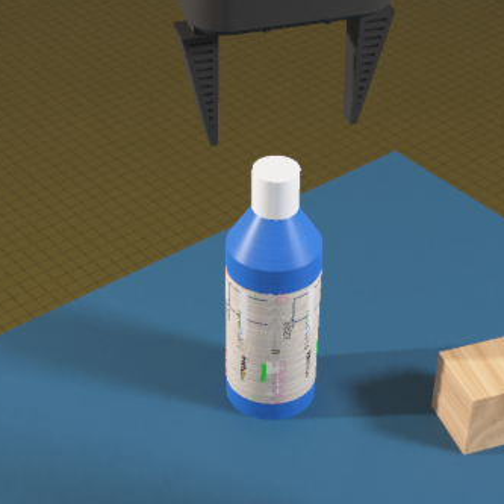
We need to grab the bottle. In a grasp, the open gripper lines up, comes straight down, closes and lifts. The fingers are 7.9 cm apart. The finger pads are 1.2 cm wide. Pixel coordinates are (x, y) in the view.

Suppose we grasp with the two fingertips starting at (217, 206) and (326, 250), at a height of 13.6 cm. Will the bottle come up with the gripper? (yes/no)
yes
